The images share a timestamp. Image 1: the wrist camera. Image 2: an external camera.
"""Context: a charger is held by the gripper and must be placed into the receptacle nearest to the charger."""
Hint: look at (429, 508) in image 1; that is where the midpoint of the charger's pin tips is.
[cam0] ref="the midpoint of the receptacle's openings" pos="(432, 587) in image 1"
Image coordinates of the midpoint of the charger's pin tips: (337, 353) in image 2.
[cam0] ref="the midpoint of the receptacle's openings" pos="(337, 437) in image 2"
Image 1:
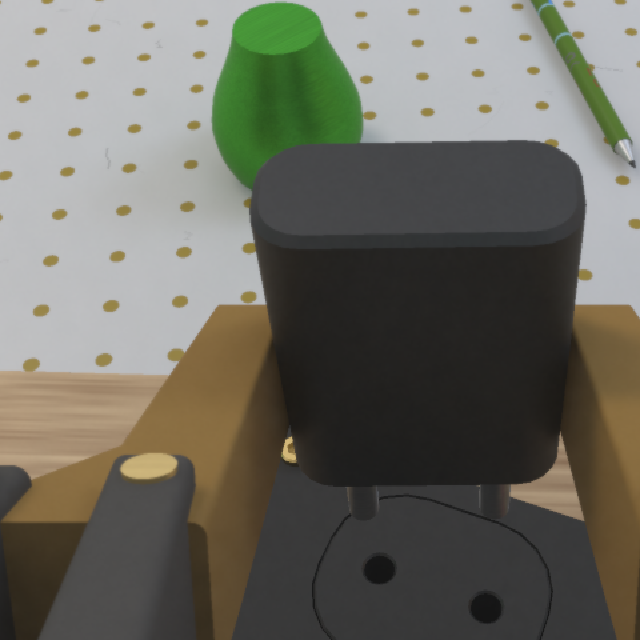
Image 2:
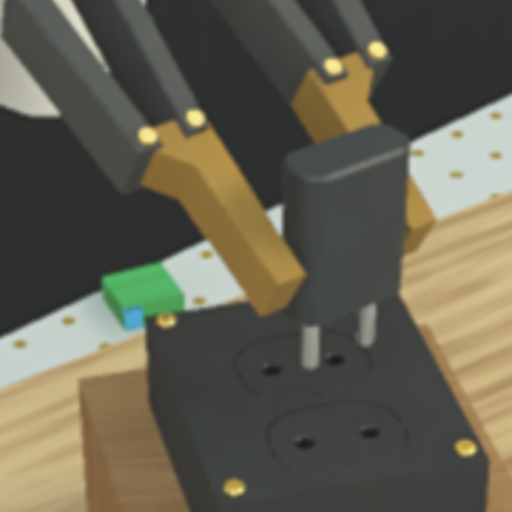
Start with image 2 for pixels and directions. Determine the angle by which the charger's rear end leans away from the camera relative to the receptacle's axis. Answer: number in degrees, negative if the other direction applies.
0
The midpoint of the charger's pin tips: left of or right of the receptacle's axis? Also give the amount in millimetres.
0 mm
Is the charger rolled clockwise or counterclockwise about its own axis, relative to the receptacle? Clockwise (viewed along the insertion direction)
Counterclockwise
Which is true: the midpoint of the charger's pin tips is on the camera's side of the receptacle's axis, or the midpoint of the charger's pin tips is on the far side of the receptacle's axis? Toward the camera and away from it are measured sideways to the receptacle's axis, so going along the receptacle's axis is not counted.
Far side
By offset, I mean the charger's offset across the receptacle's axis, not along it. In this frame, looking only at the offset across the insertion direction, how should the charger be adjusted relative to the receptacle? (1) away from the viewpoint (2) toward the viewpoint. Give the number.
2
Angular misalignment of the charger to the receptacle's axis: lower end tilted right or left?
Left
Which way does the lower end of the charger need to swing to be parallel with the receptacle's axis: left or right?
Right
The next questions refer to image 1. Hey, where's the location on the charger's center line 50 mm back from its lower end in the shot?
(420, 274)
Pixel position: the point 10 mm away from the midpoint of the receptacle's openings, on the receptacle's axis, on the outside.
(432, 558)
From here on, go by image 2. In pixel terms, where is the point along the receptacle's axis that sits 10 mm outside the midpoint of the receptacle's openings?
(337, 408)
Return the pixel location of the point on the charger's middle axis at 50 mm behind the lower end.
(345, 195)
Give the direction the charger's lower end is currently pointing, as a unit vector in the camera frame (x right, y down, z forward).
[-0.01, 0.75, 0.67]
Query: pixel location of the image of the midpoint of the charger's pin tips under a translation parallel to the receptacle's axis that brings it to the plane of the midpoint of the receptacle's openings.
(336, 434)
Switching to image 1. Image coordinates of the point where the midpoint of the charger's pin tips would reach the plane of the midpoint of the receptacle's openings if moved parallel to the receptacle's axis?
(428, 594)
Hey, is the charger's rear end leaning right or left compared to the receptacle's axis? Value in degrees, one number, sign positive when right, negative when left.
-1
